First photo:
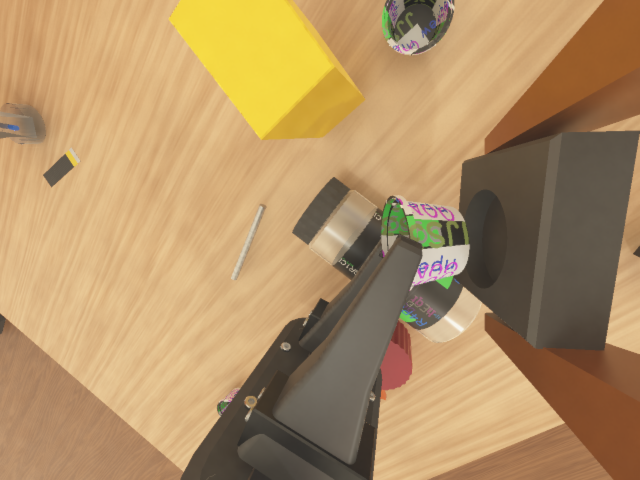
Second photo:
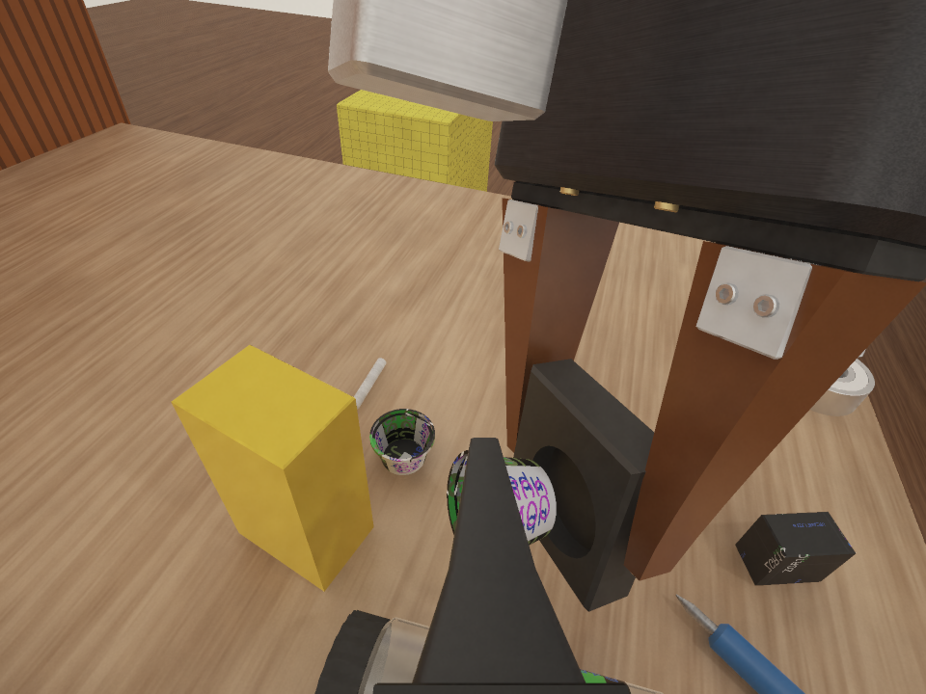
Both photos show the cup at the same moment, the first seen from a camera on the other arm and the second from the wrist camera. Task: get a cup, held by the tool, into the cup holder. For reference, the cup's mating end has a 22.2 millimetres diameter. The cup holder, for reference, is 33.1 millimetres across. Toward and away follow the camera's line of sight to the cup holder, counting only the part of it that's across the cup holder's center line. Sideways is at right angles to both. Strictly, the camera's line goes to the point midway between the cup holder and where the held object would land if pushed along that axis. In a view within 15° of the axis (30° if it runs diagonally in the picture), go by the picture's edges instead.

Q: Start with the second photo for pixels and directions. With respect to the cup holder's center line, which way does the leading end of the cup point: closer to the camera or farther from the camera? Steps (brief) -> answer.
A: Leading end at (529, 498)
10 mm back along its center line: (501, 503)
If it were straight, that would be at (499, 506)
The difference has a component of 2.5 px closer to the camera
At about 1.48 px/mm, that's 2.5 / 1.48 = 1.7 mm
Its tail end leans asin(1.7 / 10) = 10° that way, so its leading end points farther from the camera
Answer: Farther
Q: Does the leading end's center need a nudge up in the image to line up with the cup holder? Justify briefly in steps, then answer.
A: Leading end at (529, 498), cup holder at (559, 500)
Gap along the axis ≈ 11.5 mm
Pushed straight in, it lands at (563, 489)
Its miss has a component of 10.5 px up in the image
Scale that way ≈ 3.54 px/mm
Offset = 10.5 / 3.54 = 3.0 mm
Answer: No
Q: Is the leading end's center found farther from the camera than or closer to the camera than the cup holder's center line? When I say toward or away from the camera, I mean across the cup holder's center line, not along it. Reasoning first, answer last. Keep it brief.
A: The second photo: leading end at (529, 498), cup holder at (559, 500)
The first photo: leading end at (449, 240), cup holder at (480, 238)
Let g be the gap along the axis, d the offset away from the second photo's camera, and s the offset downward in the second photo
s ≈ -3.0 mm
In the second photo it looks 7.9 mm out along the axis: 0.86 g + 0.51 d + 0.01 s = 7.9
In the first photo it looks 0.7 mm across the axis (down is positive): -0.72 d + 0.7 s = 0.7
Solving: g = 11.5 mm, d = -3.9 mm
Answer: Closer
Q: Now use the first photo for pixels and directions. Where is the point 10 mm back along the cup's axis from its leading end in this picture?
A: (419, 242)
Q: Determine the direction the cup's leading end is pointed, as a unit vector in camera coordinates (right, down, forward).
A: [1.00, -0.06, 0.02]
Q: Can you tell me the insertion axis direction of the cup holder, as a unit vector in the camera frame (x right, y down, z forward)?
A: [0.99, 0.02, -0.14]
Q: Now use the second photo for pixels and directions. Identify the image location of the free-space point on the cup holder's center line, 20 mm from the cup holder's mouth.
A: (501, 517)
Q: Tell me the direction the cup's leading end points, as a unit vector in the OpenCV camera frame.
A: [0.85, 0.00, 0.52]
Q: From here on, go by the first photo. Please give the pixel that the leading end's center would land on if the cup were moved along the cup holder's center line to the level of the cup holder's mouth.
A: (487, 241)
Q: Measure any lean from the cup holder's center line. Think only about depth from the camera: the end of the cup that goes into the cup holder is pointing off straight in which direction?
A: Away from the camera
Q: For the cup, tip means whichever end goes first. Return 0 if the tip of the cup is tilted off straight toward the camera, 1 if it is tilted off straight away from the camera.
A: 1
